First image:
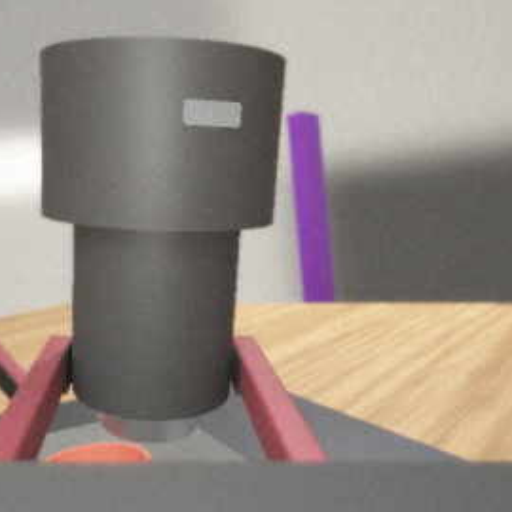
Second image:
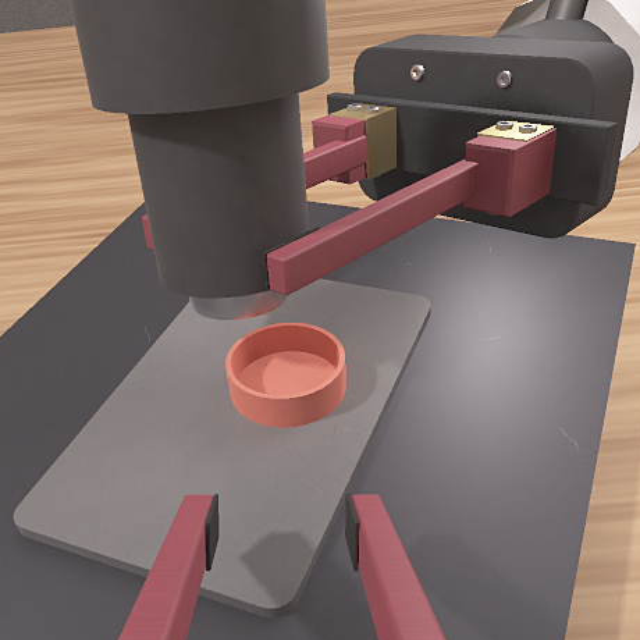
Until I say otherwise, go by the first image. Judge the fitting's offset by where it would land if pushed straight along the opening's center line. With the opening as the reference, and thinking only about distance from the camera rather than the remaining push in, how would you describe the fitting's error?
Closer to the camera than the target
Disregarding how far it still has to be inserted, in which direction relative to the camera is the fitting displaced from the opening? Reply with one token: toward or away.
toward
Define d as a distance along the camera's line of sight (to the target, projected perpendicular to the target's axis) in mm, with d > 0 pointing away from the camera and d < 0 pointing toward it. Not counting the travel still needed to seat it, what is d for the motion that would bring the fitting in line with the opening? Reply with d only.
3
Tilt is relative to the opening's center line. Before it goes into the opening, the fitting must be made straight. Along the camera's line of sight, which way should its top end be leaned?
Away from the camera
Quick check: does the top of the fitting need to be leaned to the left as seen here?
Yes.
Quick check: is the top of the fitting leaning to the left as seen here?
No.
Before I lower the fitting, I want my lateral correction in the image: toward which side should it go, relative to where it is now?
The left.
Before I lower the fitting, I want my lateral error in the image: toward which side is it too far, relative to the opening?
The right.
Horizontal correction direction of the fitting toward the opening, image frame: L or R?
L
